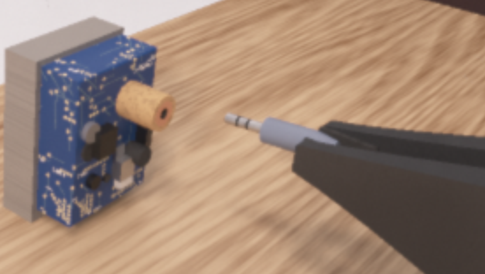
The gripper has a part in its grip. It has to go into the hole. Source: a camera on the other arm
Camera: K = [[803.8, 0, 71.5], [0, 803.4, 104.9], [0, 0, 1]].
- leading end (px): (226, 117)
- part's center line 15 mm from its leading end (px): (269, 130)
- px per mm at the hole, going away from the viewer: 1.5
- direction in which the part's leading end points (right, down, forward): [-0.74, -0.25, 0.63]
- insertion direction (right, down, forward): [-0.74, -0.34, 0.58]
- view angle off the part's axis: 62°
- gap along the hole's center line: 21 mm
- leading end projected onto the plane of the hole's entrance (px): (172, 95)
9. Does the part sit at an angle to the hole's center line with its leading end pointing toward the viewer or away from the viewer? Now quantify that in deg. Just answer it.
3° away
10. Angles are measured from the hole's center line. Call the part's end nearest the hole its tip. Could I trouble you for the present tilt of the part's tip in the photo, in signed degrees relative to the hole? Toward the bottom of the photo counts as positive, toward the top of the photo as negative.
+5°
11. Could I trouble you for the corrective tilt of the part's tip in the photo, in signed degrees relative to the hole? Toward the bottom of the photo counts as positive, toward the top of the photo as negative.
-5°
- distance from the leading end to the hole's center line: 7 mm
